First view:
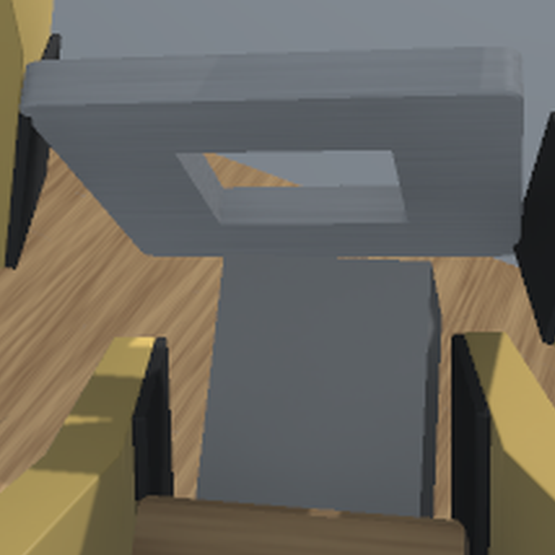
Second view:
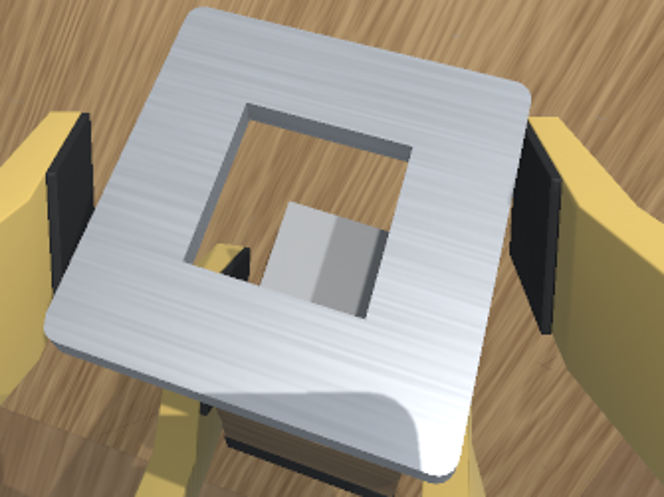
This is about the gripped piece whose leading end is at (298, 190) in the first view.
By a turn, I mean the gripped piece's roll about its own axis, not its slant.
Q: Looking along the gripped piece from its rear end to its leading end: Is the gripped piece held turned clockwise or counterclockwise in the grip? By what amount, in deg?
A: Clockwise, 17.5°

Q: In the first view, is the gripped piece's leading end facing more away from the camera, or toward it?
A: Toward
